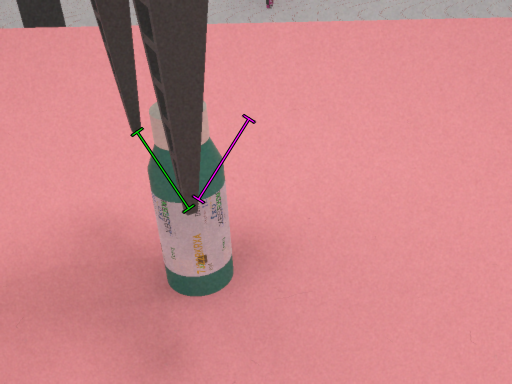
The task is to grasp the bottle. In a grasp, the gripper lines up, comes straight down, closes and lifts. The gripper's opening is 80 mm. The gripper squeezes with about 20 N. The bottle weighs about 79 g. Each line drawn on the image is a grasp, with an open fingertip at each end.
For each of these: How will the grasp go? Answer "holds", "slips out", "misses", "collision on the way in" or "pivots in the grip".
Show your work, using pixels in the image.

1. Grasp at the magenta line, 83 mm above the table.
Open fingertips: [198, 199] and [248, 118]
Way in: clear.
Between the pads: nothing. They close 5 mm to the side of it.
Answer: misses
